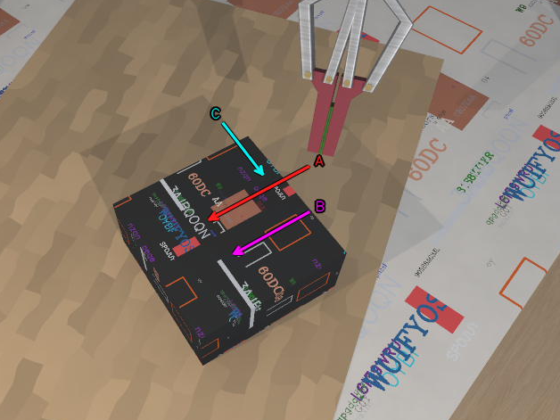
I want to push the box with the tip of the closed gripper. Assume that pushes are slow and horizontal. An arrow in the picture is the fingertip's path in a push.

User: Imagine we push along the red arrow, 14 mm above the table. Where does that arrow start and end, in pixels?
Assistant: From (308, 166) to (209, 219)

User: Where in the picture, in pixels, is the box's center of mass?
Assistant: (226, 246)

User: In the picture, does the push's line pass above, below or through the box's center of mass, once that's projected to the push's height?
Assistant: Above it

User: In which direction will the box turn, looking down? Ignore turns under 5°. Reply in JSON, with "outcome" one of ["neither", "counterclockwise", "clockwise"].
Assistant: {"outcome": "counterclockwise"}
